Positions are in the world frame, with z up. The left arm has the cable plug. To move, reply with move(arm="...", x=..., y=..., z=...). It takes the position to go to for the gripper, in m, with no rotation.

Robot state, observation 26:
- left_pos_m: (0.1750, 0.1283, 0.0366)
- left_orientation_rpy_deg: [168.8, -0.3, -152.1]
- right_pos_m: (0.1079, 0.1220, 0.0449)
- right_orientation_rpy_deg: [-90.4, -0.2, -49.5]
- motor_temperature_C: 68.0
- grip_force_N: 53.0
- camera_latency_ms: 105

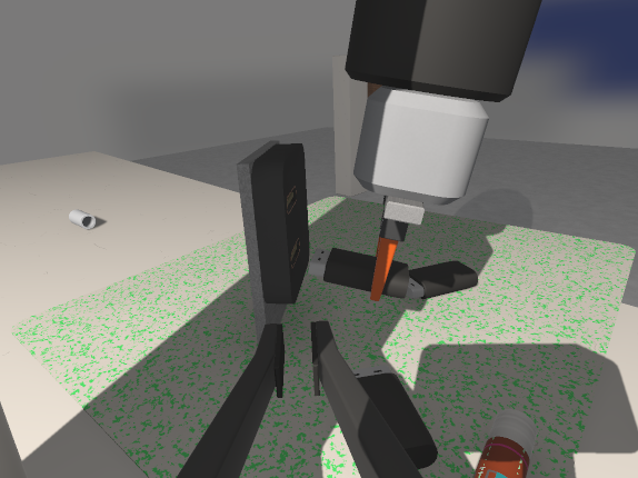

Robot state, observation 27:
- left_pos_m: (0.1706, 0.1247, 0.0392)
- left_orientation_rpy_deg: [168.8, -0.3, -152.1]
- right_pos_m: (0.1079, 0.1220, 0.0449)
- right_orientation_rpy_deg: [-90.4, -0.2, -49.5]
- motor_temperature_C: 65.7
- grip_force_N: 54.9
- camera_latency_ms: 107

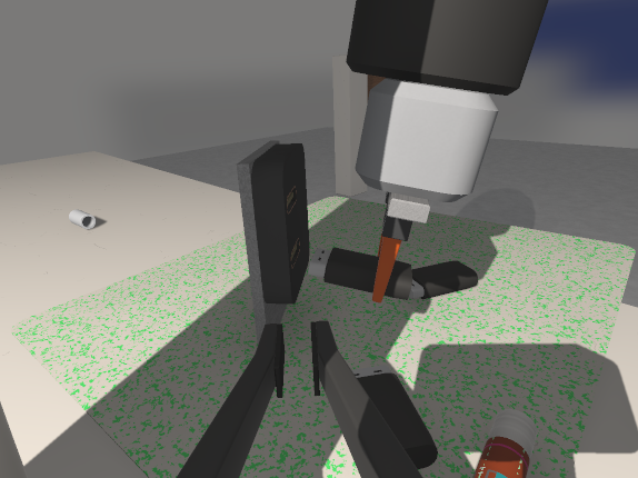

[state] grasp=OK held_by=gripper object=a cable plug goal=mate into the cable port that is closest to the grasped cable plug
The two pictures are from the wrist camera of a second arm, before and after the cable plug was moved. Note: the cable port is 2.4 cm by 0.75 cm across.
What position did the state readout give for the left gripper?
(0.1706, 0.1247, 0.0392)
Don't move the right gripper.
move(arm="right", x=0.1079, y=0.1220, z=0.0449)
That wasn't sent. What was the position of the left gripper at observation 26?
(0.1750, 0.1283, 0.0366)
